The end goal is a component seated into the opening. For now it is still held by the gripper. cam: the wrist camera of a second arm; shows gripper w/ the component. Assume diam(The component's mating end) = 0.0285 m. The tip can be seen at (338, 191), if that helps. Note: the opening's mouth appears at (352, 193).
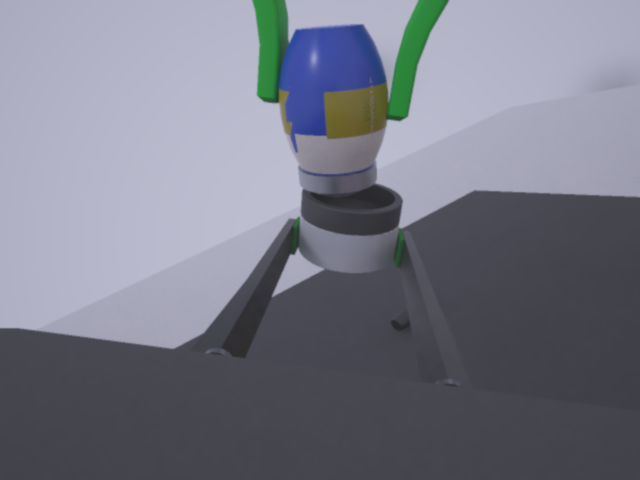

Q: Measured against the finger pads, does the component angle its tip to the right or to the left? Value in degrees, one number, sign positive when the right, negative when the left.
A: 10

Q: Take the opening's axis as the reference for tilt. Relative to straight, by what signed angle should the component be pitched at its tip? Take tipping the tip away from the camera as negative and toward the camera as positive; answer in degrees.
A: +2°

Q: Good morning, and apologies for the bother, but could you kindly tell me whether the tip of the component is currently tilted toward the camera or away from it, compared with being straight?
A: Away

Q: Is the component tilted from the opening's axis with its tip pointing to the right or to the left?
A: right

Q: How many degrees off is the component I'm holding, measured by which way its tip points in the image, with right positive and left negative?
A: 8°

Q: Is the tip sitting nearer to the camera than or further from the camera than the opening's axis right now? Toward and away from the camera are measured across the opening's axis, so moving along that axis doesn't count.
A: nearer

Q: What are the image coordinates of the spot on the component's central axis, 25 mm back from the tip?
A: (334, 124)

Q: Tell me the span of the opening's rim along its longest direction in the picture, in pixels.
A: 86

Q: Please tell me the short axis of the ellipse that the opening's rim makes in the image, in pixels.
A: 28

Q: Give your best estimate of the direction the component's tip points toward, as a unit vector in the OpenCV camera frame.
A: [0.07, 0.90, 0.43]

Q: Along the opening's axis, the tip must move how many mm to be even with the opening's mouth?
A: 1 mm

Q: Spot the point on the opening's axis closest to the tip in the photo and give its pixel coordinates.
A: (352, 190)

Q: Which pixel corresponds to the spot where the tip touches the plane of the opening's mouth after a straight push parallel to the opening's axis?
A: (338, 195)
